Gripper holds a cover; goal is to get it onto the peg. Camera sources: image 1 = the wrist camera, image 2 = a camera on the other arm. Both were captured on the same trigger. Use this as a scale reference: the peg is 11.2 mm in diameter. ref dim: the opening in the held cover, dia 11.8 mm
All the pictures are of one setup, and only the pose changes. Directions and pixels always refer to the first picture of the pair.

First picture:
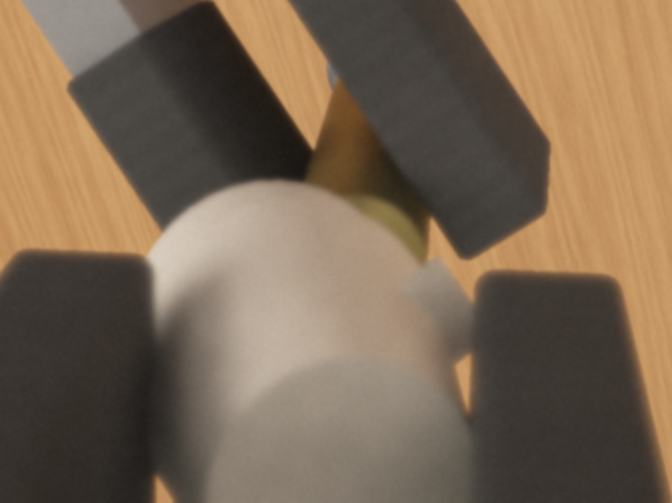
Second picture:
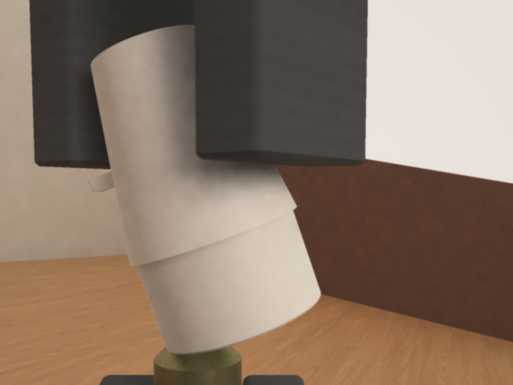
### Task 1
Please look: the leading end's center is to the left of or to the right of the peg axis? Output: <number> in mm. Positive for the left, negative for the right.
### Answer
+5.4

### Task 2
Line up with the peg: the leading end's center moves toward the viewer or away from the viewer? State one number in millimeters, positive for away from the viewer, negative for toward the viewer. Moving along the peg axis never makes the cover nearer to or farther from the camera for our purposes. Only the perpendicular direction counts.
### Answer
-3.1

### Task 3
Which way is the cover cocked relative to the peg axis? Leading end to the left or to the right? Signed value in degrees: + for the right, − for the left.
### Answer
-11

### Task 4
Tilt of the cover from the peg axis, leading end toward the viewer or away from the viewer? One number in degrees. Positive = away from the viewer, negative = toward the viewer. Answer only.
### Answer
+15
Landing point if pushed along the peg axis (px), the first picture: (274, 296)
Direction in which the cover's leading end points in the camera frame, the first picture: [-0.23, 0.02, 0.97]

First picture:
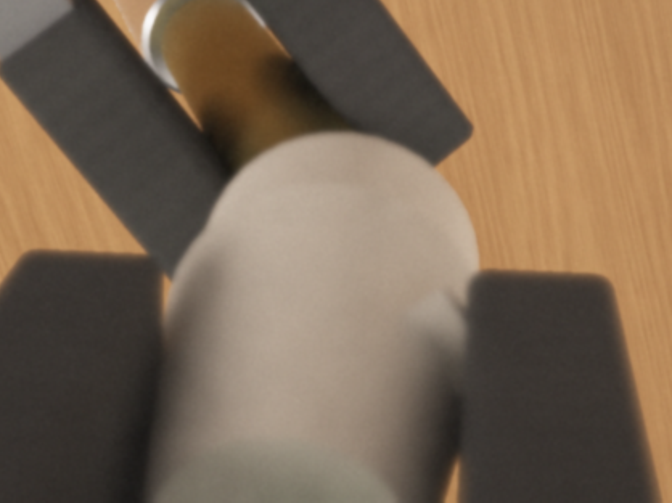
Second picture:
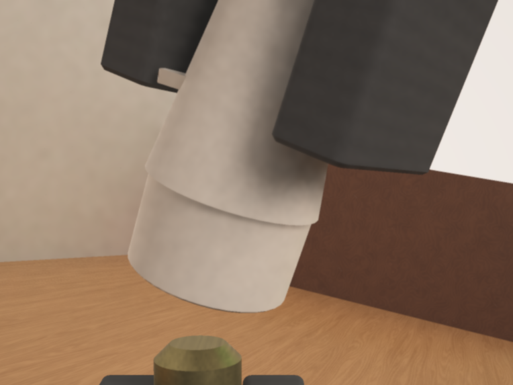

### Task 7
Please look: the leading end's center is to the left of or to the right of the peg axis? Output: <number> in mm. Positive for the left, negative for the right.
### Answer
+1.7

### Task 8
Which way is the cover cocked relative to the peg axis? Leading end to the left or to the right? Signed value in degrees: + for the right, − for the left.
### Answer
+21
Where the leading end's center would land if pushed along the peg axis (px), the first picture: (310, 214)
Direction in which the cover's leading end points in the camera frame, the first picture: [0.02, -0.20, 0.98]
